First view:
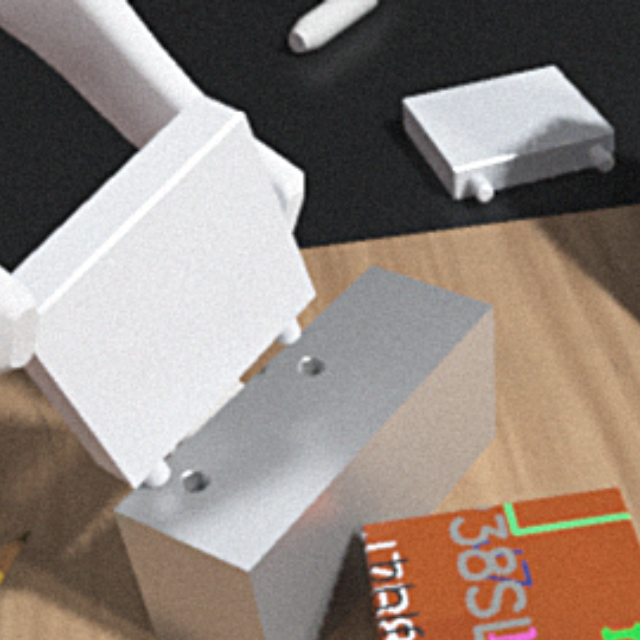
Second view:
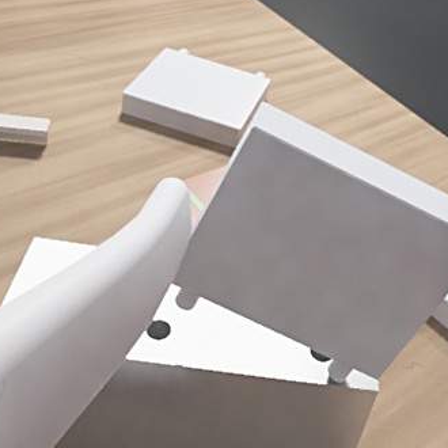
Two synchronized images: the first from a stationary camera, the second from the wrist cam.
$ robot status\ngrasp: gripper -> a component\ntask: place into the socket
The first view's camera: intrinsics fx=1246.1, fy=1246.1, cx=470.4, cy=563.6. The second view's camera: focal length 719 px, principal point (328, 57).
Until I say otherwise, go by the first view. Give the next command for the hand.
Tilt the component's rear end 11 deg right and 11 deg away from the camera, pivoting on its leading end. Turn it 8 deg counterclockwise, as seen from its rear end. Move the component 5.0 mm right. Then push it straight in.

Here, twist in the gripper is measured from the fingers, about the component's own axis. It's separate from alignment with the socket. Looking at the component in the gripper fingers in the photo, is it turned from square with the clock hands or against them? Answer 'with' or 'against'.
with

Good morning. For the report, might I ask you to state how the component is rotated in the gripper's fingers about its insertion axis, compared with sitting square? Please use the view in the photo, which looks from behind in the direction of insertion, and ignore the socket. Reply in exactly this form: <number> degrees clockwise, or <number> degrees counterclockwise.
7 degrees clockwise

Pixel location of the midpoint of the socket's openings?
(256, 421)

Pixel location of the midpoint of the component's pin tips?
(224, 404)

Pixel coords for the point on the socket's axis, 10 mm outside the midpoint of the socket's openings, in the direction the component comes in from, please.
(247, 380)

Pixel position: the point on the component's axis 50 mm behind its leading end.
(116, 211)

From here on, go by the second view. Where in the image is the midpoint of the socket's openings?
(241, 340)

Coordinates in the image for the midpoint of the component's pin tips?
(260, 339)

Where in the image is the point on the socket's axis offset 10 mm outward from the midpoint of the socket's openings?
(248, 310)

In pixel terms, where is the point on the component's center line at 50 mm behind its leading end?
(371, 175)

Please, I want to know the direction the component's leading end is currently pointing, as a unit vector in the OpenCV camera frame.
[-0.46, 0.78, 0.42]

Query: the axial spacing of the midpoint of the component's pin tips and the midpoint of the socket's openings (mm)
5.5 mm

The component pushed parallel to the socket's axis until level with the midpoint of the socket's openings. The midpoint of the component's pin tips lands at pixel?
(256, 355)

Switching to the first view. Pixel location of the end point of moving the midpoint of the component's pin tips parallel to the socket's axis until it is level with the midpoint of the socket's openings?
(229, 426)

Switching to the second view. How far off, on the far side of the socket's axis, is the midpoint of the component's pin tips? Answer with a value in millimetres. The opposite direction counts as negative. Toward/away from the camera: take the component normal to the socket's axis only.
-2.9

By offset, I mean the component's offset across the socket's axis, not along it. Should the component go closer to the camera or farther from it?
Farther

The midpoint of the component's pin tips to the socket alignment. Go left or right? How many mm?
left, 4.1 mm

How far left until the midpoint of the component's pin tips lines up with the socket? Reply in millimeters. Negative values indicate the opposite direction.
4.1
